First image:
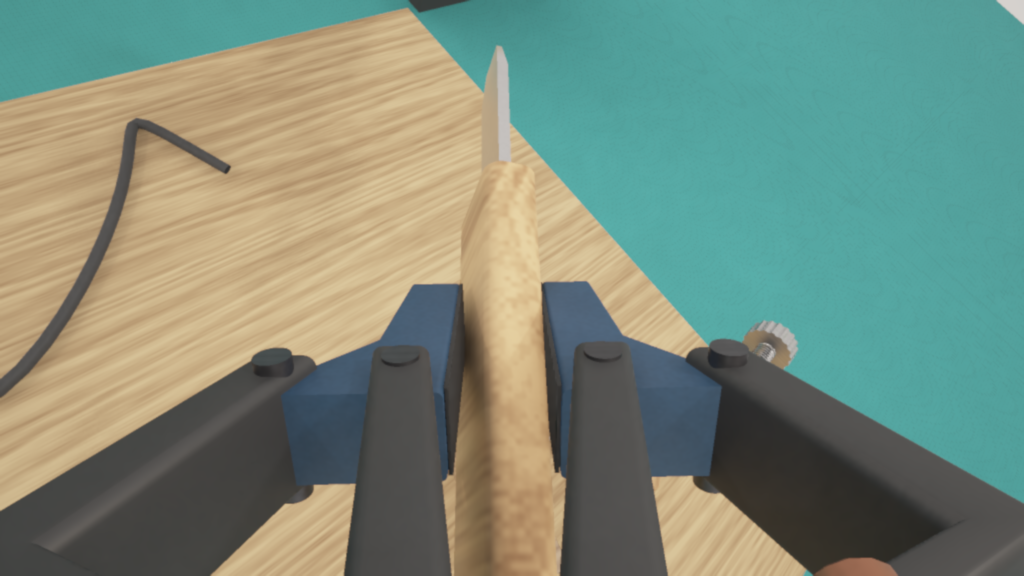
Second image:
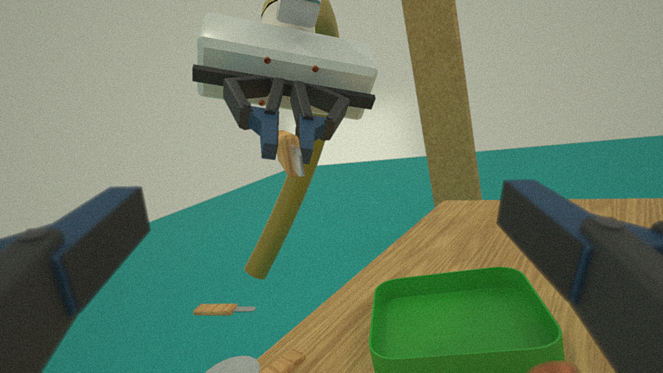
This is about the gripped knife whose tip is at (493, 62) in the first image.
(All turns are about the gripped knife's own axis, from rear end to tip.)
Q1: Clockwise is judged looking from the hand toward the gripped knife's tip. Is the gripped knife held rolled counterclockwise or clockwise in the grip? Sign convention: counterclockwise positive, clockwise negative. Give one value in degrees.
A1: -16.3
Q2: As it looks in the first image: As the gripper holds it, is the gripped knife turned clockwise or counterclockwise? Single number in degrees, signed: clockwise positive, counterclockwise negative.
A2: 16.3
